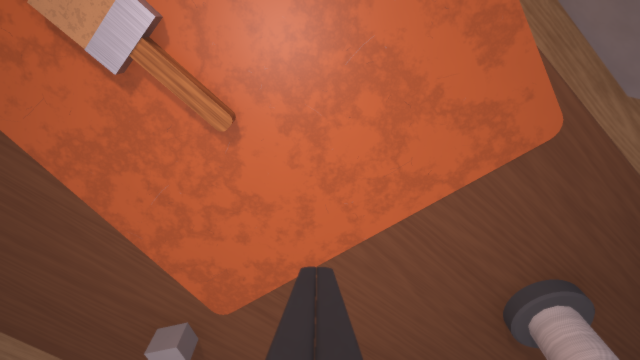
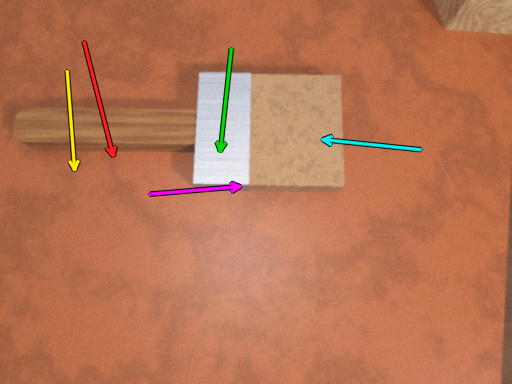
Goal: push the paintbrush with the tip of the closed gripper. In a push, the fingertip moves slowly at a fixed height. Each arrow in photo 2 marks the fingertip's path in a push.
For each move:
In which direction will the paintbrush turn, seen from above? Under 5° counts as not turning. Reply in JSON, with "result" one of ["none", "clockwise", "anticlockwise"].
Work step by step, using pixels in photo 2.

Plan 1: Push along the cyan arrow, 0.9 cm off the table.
Center of mass: (215, 131)
Path: (420, 149) to (323, 139)
Looking along the push, its line passes 0.1 cm right of the center of mass.
That leaves almost no lever to turn it.
Answer: {"result": "none"}
